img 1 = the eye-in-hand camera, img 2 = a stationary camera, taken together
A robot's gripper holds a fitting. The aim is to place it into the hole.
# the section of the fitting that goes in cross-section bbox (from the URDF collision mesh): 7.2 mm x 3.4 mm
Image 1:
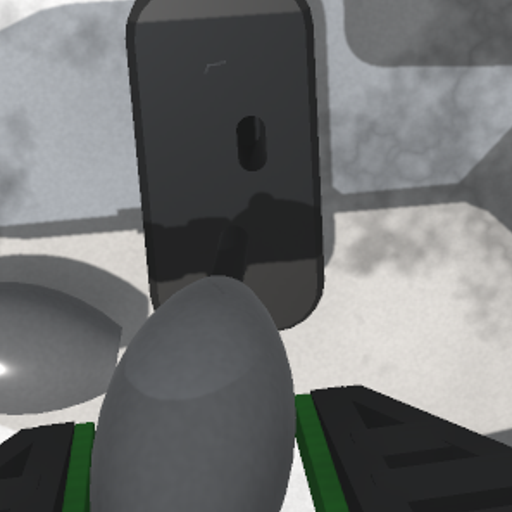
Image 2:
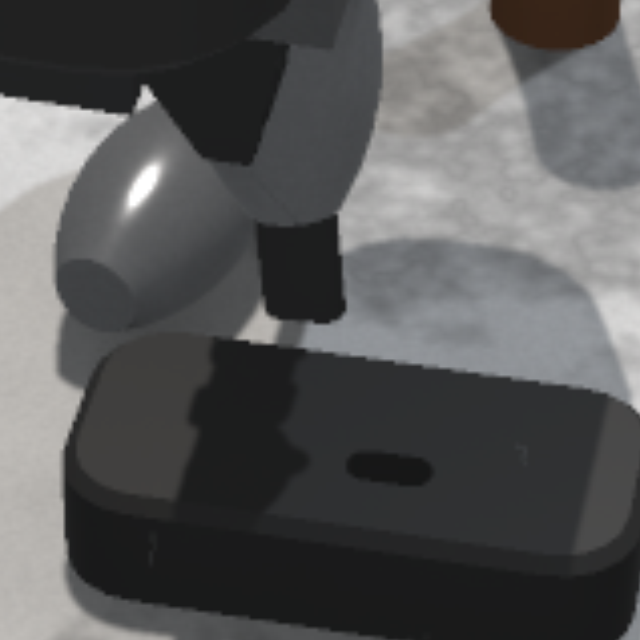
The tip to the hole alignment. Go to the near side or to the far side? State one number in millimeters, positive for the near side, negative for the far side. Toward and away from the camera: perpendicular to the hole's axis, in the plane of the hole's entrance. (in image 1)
7.7
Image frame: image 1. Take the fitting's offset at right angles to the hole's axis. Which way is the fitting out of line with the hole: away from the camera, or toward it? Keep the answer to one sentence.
It is out of line away from the camera.
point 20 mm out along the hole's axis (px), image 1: [268, 208]
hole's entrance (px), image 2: [389, 468]
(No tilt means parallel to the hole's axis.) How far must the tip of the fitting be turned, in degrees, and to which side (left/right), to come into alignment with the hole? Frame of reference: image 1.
12 degrees, left
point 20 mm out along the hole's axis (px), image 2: [395, 285]
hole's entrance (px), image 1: [251, 143]
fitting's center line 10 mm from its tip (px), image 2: [294, 204]
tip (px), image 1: [233, 250]
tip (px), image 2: [305, 312]
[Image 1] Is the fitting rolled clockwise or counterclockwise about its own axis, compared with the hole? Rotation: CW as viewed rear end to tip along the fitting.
clockwise
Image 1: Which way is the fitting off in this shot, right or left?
It's off to the left.
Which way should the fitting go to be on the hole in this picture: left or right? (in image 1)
right
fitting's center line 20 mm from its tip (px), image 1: [206, 383]
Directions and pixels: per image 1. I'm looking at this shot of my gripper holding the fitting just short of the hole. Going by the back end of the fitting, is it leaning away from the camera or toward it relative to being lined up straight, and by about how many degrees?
Away from the camera, 7°
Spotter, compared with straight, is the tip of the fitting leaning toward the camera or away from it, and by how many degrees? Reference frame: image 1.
Toward the camera, 7°
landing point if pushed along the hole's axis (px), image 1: [227, 205]
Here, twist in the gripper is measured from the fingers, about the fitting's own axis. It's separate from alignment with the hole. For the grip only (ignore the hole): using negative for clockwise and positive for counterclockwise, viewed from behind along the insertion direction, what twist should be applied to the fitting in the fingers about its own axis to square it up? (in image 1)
9°
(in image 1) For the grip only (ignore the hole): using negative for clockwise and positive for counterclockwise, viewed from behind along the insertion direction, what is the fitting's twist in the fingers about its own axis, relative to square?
-9°
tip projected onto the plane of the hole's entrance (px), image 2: [304, 426]
